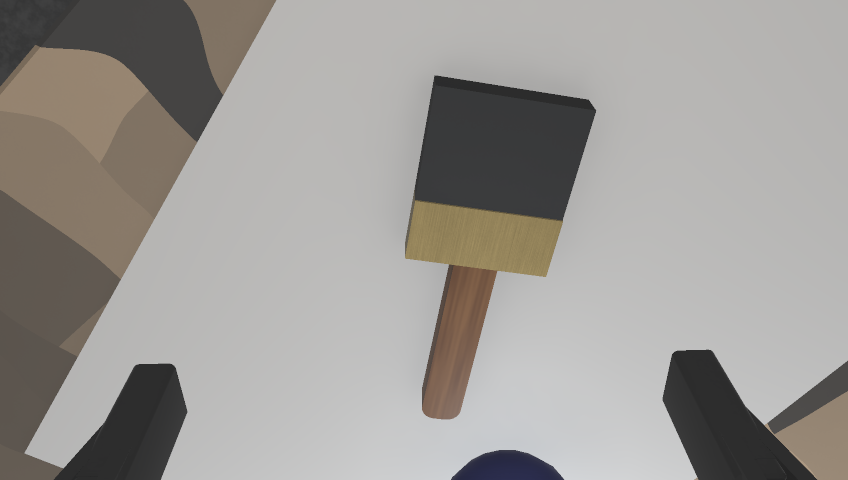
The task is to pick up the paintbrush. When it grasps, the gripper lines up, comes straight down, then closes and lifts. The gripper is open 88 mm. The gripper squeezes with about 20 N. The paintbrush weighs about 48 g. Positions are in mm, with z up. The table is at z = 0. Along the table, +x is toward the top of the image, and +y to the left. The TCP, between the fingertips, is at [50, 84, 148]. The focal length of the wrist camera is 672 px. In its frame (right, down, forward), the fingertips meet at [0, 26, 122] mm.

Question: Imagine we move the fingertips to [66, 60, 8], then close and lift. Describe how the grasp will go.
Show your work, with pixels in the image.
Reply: Open fingertips: [360, 73] and [611, 68]
Their height above the table: 8 mm
Way in: clear.
The fingers overlap it by 4 mm from their tips.
They meet a corner or a slope.
That's too steep for friction to hold.
Answer: It slips out as the fingers close.

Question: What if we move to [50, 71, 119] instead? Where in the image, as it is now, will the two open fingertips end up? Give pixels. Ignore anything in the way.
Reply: [283, 297] and [685, 287]

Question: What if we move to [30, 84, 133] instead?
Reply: [219, 408] and [626, 398]

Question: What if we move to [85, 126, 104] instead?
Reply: [14, 123] and [431, 113]

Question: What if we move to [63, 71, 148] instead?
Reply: [244, 331] and [754, 318]

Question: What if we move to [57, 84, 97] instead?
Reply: [238, 222] and [603, 213]

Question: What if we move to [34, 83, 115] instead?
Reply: [241, 344] and [614, 335]

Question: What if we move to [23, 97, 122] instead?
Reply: [182, 397] and [556, 387]

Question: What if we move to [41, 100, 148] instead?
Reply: [106, 426] and [573, 413]
